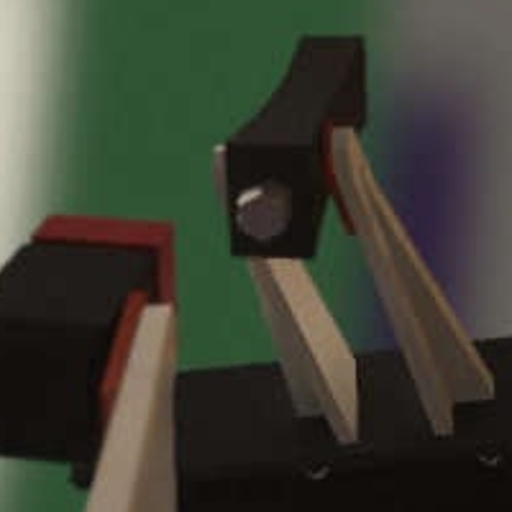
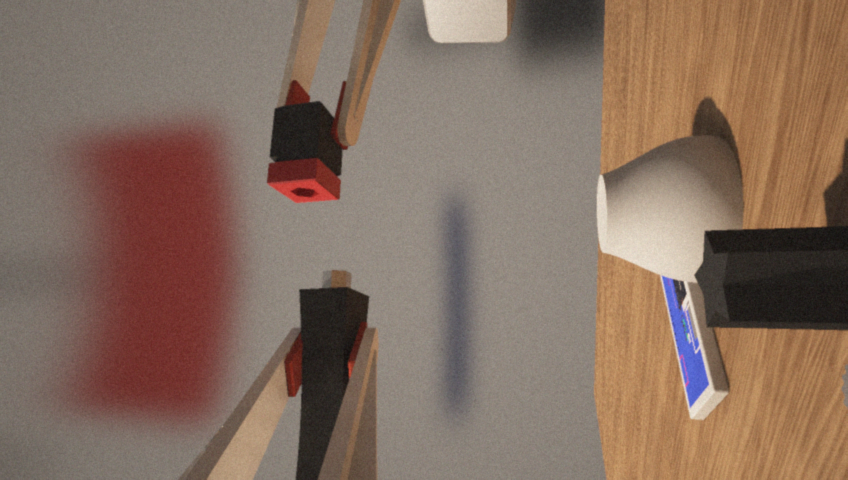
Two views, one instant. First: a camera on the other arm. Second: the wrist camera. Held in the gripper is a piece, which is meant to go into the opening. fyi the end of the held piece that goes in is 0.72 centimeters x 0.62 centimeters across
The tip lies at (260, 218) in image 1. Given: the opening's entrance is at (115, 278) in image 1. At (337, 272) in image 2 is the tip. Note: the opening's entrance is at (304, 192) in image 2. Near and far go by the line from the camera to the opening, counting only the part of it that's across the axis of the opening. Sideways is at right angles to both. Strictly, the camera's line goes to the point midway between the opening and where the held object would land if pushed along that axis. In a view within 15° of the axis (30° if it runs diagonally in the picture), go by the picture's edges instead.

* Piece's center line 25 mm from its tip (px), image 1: (297, 150)
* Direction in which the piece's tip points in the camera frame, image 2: [-0.02, -0.96, 0.26]

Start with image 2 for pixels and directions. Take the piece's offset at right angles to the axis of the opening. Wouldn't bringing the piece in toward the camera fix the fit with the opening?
No

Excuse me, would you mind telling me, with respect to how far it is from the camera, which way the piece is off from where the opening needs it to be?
Too near the camera
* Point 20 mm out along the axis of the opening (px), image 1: (164, 206)

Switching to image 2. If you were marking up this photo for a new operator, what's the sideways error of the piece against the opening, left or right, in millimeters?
Right, 9.7 mm
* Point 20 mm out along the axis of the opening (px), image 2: (299, 263)
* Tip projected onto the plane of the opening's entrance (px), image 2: (342, 186)

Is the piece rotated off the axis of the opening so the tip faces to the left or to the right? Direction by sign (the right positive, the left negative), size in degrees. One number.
-1
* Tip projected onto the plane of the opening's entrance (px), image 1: (220, 304)
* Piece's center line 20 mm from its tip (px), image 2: (334, 354)

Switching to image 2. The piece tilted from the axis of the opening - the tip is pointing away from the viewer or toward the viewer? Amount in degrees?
1 degree away

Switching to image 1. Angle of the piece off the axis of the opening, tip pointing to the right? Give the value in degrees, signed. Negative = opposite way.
-1

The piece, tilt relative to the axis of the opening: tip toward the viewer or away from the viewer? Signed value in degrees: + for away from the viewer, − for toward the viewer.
1
